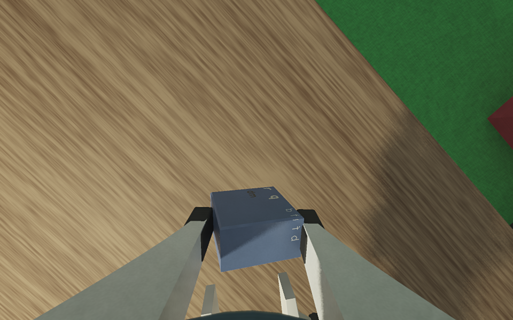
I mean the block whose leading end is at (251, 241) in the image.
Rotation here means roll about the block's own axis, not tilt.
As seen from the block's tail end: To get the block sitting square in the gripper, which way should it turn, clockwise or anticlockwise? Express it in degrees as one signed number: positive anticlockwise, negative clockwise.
-17

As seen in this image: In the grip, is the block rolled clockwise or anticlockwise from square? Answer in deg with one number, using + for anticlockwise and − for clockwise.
17

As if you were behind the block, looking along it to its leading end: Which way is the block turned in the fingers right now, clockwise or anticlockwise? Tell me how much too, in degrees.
Anticlockwise, 17°
